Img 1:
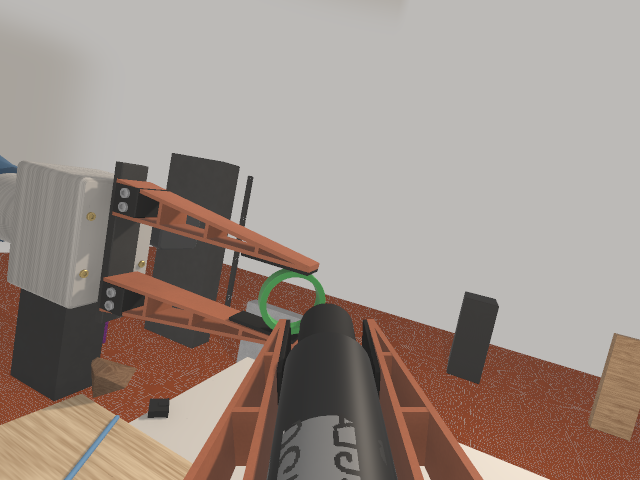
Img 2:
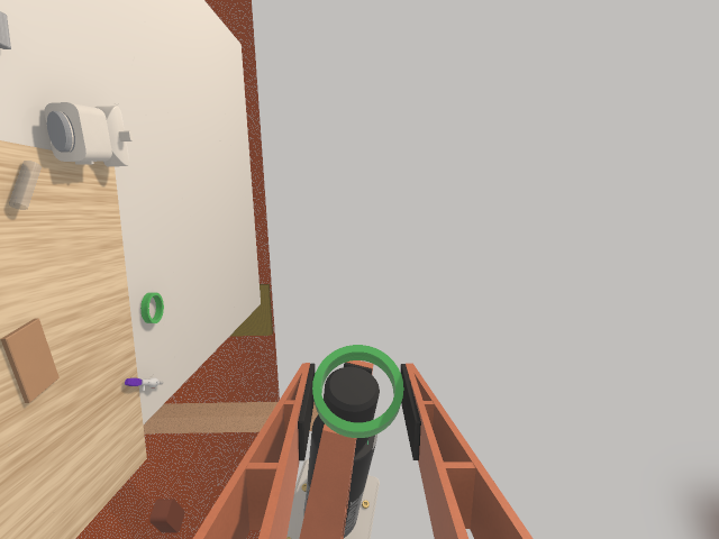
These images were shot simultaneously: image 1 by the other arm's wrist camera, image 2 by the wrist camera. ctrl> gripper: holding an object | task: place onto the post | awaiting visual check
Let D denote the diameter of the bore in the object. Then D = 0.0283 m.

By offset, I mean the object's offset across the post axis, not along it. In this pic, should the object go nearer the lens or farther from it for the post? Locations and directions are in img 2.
Farther
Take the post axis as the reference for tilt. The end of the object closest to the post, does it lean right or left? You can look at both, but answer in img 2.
It leans right.
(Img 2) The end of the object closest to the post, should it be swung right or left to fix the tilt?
It should be swung left.
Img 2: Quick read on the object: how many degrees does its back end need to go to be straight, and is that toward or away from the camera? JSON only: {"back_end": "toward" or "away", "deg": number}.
{"back_end": "away", "deg": 16.5}
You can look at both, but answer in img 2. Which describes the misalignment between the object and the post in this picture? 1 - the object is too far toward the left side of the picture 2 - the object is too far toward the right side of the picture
2
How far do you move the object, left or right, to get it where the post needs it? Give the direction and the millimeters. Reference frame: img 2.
3 mm left
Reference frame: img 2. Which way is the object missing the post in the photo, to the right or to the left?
It's missing it to the right.
